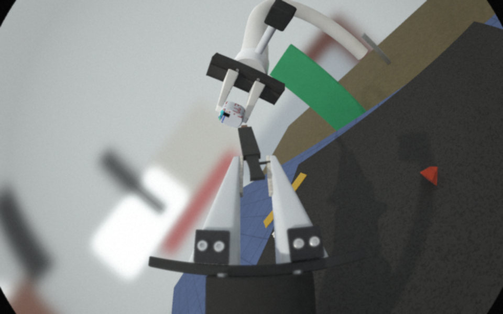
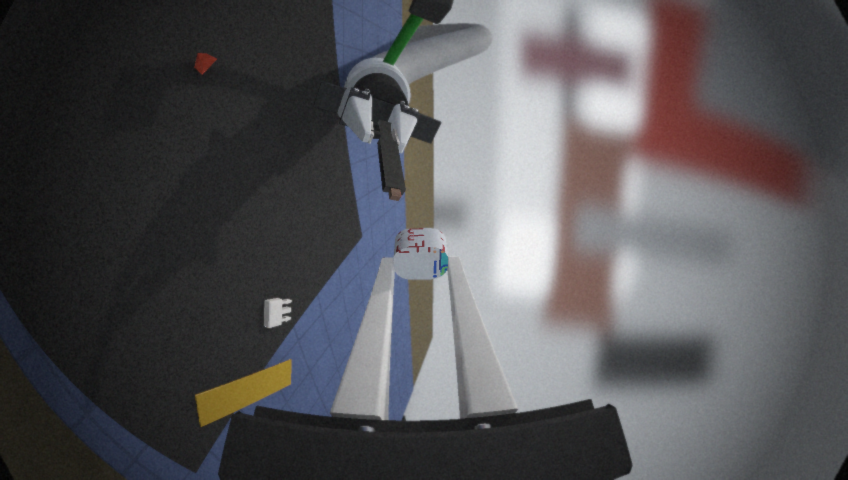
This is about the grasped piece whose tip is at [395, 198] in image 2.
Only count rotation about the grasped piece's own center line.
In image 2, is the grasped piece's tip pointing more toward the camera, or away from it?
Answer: toward
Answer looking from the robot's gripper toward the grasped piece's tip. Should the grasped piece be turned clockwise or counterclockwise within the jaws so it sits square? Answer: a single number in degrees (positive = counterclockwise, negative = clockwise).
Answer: -1
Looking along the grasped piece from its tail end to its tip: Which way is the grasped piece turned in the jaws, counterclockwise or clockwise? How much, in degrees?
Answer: counterclockwise, 1°
